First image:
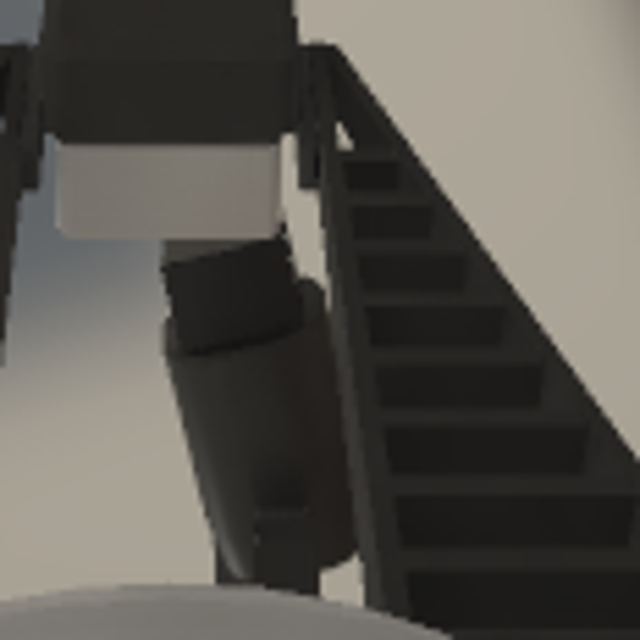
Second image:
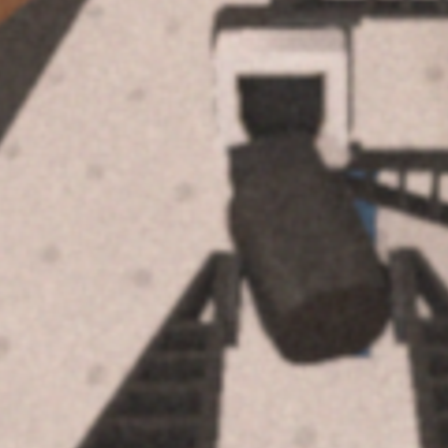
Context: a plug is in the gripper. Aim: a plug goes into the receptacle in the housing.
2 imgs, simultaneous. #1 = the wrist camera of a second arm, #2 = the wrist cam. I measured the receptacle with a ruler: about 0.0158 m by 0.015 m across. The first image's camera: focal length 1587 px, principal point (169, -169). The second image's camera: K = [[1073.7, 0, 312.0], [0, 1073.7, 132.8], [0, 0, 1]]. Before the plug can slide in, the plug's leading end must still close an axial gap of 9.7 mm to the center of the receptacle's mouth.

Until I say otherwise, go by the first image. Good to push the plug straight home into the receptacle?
Not yet. Tilt the plug's back end 14° left and 17° away from the camera, pivoting on its tip. Shift the plug 6.0 mm left and 2.7 mm towards the camera. Then slide it straight in.
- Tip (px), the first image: (221, 227)
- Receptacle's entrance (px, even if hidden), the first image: (169, 170)
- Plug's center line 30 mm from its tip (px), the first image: (282, 471)
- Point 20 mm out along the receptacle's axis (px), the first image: (169, 315)
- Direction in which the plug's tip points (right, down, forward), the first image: [-0.24, -0.97, -0.10]
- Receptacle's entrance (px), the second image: (282, 111)
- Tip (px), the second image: (268, 166)
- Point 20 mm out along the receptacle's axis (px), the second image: (280, 164)
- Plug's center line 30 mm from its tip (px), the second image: (319, 289)
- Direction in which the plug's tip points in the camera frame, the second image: [-0.30, -0.63, 0.72]
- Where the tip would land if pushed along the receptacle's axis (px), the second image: (269, 141)
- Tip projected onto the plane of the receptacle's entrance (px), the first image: (223, 156)
